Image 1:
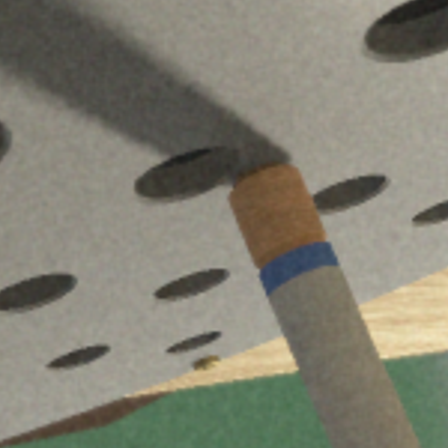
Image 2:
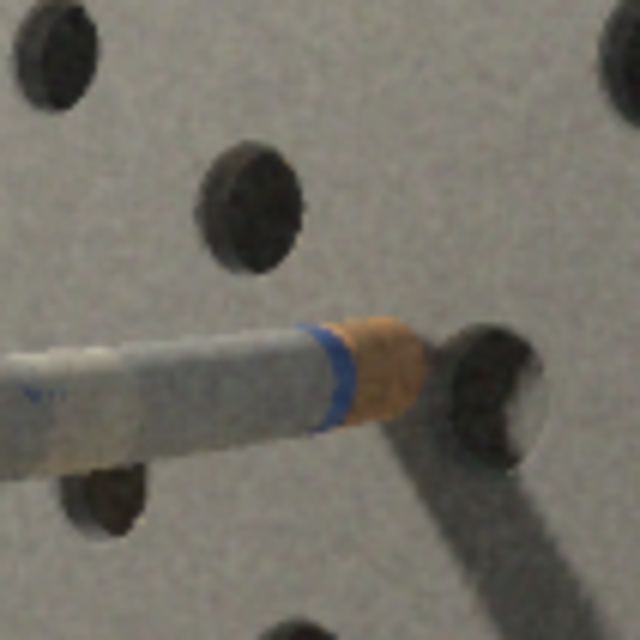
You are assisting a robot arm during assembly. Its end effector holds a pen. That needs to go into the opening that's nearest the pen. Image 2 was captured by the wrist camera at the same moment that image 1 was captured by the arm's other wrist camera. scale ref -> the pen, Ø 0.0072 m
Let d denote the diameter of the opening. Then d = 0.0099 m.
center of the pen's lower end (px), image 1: (260, 176)
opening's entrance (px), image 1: (188, 177)
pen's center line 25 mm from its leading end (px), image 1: (364, 420)
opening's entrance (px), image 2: (484, 402)
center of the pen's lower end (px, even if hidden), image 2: (392, 367)
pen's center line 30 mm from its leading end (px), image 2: (91, 409)
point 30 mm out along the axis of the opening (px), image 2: (215, 433)
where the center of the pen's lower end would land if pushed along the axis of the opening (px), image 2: (394, 366)
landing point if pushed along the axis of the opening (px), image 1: (259, 173)

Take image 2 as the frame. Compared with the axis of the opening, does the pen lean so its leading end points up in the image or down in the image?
up

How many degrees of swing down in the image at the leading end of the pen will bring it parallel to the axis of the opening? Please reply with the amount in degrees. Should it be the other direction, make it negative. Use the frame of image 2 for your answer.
2.7

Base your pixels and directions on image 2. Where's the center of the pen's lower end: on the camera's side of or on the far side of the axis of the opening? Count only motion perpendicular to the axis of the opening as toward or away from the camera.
far side

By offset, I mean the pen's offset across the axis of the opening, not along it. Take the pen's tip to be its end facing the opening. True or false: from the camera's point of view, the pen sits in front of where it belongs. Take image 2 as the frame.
False

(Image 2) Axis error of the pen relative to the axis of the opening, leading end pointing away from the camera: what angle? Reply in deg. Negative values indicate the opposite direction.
-3.5

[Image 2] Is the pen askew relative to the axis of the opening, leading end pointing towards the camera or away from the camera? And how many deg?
towards, 3.5°

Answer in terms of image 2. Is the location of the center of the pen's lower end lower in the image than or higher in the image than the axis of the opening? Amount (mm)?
higher, 3 mm

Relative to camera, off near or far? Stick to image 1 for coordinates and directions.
Far
